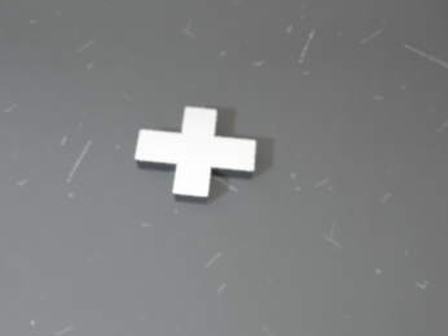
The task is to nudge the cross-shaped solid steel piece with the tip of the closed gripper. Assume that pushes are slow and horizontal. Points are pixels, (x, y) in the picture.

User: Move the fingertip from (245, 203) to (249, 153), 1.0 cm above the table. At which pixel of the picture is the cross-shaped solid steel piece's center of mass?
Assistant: (196, 155)

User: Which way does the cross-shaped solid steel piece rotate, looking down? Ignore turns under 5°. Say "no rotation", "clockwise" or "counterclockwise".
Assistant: counterclockwise
